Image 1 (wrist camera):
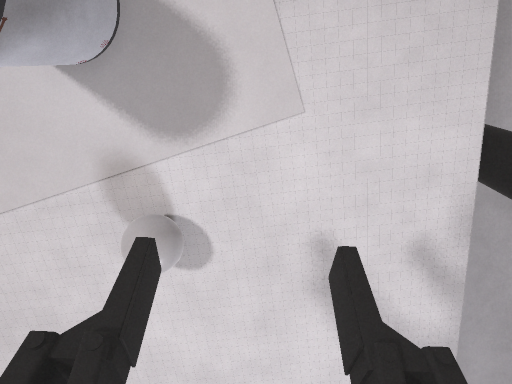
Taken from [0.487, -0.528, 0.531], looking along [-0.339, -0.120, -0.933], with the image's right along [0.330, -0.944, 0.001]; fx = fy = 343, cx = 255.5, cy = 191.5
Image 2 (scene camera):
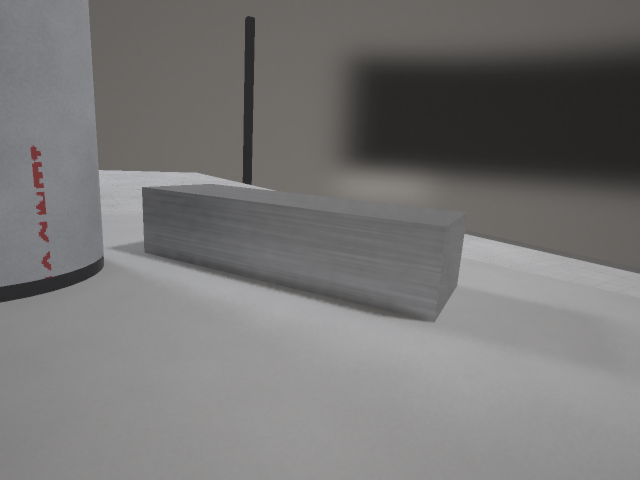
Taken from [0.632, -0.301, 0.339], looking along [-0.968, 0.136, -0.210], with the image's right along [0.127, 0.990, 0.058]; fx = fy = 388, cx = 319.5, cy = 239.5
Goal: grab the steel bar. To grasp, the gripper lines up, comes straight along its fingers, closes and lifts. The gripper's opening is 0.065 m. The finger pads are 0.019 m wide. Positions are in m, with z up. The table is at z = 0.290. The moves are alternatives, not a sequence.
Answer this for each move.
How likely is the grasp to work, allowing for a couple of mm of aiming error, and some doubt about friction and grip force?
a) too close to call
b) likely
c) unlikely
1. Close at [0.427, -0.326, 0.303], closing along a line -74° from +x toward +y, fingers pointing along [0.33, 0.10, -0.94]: c
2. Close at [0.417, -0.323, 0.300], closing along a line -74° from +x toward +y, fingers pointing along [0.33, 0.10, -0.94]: c
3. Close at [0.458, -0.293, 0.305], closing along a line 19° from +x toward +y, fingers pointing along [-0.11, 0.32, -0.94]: c
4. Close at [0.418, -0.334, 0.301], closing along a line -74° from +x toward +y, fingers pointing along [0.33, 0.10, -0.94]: c
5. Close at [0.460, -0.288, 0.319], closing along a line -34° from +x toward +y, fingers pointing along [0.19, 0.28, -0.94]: a
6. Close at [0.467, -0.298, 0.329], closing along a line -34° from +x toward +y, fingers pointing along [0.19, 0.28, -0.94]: c
